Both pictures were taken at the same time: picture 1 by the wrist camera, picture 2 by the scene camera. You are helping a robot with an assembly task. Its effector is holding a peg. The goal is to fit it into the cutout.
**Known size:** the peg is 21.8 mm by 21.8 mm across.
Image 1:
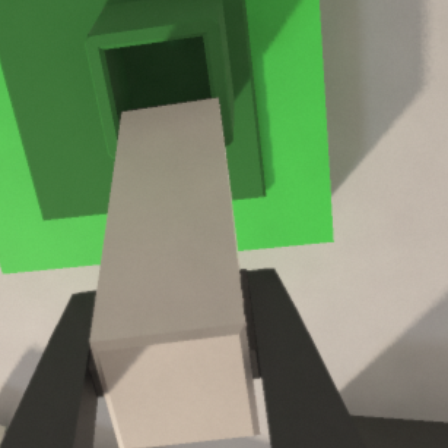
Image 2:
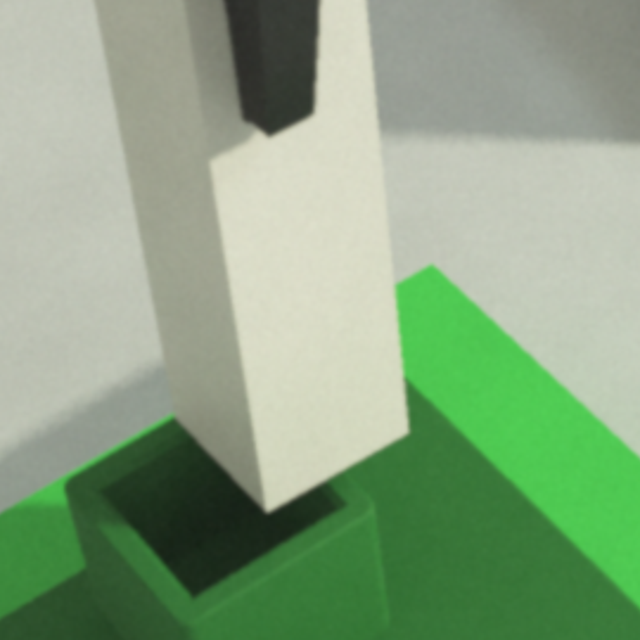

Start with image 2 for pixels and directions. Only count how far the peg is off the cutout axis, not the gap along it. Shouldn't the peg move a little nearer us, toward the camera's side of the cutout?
Yes
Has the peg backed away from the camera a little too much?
Yes
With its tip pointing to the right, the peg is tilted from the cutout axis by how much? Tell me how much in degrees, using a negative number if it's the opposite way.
-1
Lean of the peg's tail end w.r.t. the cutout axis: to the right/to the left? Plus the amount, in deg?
right, 1°
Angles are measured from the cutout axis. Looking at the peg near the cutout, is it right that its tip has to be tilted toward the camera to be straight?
No
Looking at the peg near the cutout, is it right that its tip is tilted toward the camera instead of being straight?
Yes
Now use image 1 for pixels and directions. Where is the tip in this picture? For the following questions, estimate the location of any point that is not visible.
(177, 147)
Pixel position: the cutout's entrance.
(160, 92)
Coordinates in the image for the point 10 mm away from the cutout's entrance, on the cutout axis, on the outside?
(156, 108)
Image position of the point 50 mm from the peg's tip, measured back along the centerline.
(178, 271)
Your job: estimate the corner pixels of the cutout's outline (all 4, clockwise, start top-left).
(103, 50), (202, 37), (215, 132), (122, 143)
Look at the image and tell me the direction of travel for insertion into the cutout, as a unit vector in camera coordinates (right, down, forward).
[0.07, -0.51, 0.85]
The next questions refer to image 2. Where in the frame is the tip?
(291, 430)
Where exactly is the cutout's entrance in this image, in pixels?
(217, 494)
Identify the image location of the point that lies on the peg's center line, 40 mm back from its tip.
(256, 192)
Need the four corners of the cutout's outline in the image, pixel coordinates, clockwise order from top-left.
(98, 485), (241, 402), (337, 503), (191, 593)
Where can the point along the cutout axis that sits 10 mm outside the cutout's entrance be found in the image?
(206, 444)
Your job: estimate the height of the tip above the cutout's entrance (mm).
1.3 mm
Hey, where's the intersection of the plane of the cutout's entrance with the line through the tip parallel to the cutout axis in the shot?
(292, 436)
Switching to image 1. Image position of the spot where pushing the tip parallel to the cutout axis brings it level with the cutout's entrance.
(177, 144)
